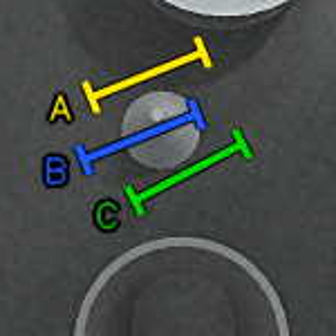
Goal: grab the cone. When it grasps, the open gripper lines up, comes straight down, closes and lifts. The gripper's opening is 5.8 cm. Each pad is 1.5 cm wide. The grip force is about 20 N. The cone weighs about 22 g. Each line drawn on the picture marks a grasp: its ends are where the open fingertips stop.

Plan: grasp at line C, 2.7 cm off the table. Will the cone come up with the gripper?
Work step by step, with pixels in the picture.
Open fingertips: [134, 200] and [241, 144]
Way in: clear.
Between the pads: nothing. They close 1.0 cm to the side of it.
Answer: No
